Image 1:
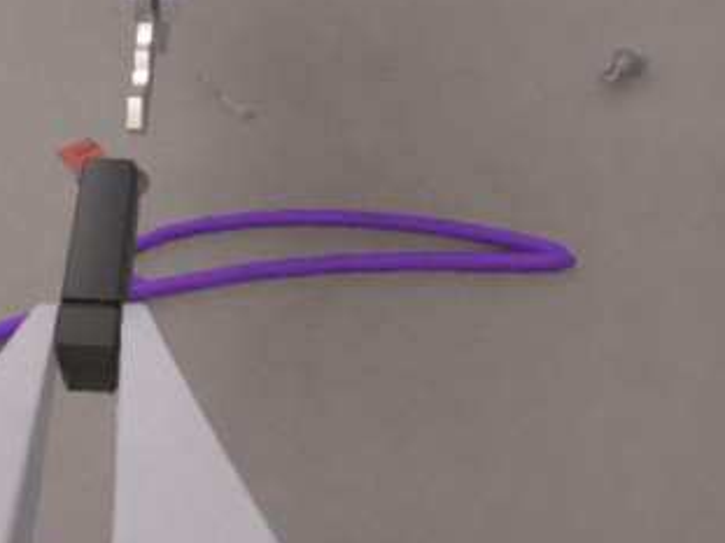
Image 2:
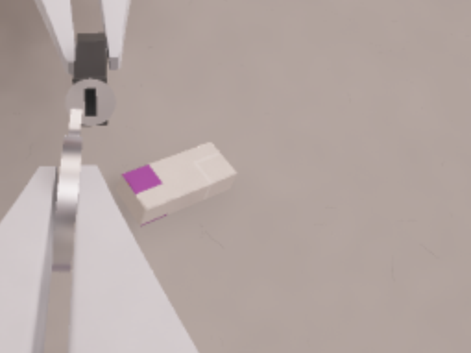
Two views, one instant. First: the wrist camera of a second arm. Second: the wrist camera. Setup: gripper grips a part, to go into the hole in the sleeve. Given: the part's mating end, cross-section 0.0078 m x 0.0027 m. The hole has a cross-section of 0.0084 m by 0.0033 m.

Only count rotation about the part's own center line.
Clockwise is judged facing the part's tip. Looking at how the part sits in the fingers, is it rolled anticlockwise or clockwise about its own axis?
Anticlockwise
